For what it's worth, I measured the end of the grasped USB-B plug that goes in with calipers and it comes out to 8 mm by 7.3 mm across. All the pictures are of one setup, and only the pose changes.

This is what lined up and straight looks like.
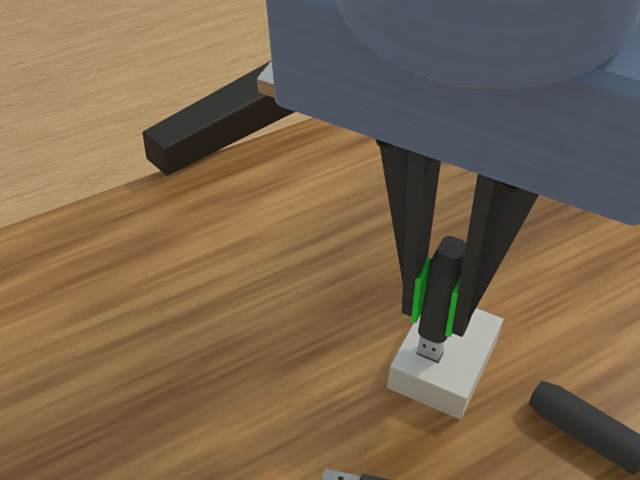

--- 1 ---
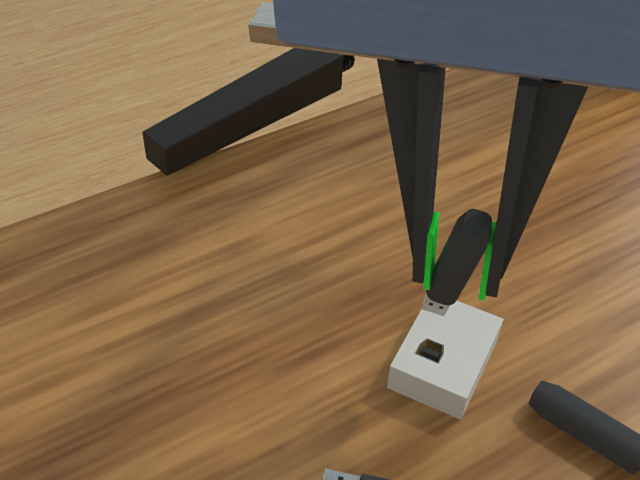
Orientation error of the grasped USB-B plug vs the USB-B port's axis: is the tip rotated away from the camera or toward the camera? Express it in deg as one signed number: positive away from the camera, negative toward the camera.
13
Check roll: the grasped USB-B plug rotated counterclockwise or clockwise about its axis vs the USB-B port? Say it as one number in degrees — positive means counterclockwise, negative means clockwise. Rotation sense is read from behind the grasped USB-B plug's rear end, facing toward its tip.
11
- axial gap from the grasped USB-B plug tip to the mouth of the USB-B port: 24.9 mm
